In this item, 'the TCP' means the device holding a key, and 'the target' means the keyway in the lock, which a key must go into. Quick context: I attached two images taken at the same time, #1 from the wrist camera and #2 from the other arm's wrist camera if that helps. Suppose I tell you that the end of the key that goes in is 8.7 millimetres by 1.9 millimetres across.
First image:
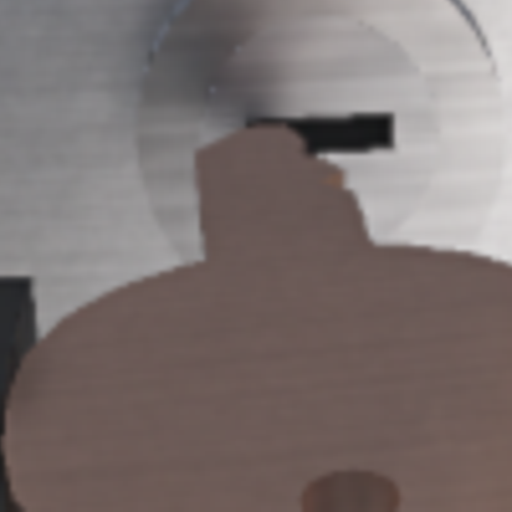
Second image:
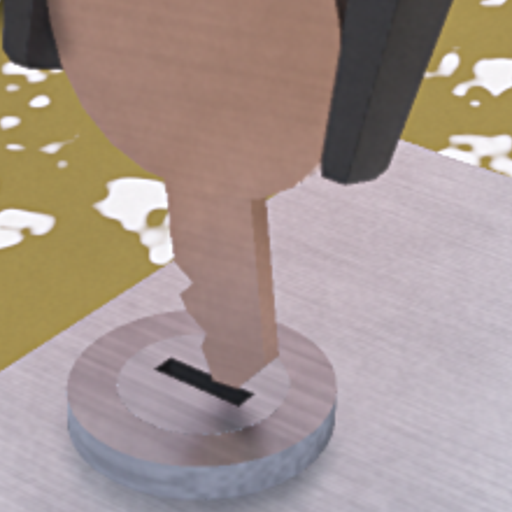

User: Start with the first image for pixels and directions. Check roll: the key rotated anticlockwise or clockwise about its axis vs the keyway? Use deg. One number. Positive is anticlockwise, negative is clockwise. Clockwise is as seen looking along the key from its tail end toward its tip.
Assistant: -1
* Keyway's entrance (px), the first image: [320, 135]
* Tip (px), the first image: [263, 142]
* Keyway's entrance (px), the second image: [204, 382]
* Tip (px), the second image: [232, 378]
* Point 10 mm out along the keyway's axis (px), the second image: [205, 284]
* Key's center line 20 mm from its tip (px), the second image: [211, 162]
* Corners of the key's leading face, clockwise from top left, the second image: [213, 380], [227, 369], [252, 377], [238, 388]
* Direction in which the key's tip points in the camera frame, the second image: [0.01, 0.90, 0.43]
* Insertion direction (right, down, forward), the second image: [-0.10, 0.87, 0.48]
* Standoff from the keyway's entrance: 2.2 mm
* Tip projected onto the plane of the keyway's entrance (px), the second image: [232, 399]
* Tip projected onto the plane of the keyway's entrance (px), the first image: [264, 128]
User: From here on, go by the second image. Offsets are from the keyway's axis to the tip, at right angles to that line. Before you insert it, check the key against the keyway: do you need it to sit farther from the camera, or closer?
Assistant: Farther
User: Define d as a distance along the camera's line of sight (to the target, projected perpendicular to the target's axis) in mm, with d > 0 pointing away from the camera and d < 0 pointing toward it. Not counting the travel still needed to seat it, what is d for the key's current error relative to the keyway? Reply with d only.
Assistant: -2.6
